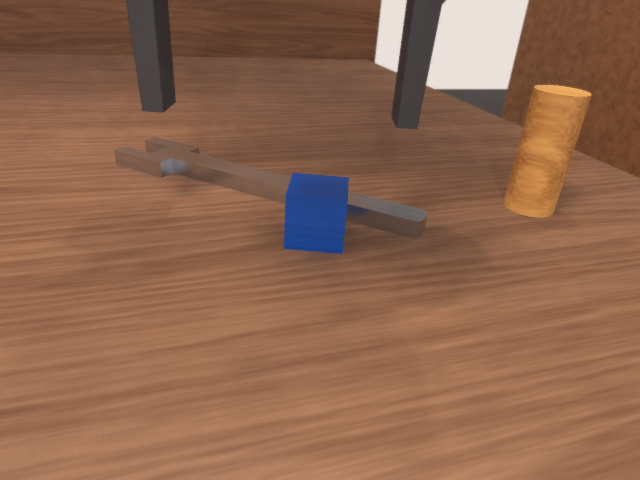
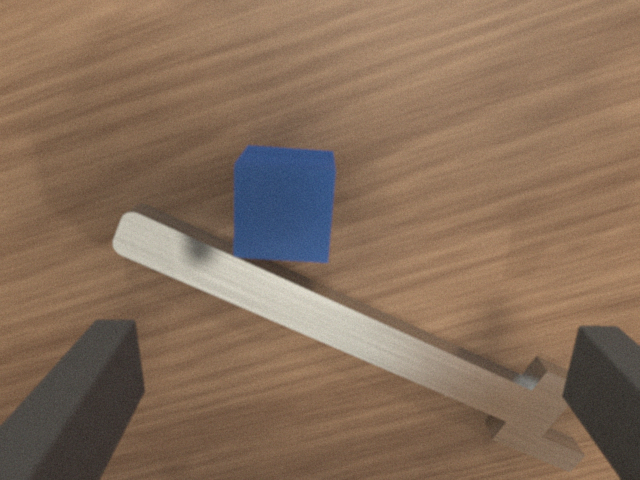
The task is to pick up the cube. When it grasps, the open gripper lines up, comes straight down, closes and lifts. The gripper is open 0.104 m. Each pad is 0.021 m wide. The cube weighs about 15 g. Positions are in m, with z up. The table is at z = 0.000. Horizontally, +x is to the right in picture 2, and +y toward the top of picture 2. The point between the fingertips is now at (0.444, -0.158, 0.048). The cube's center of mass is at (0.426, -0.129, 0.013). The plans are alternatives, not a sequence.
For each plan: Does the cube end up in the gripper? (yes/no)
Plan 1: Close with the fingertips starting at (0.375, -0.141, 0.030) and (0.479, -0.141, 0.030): no
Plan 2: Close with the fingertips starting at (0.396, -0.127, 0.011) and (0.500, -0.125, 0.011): yes
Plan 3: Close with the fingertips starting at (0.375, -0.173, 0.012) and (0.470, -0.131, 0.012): no
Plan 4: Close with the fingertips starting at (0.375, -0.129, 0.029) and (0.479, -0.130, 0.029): no
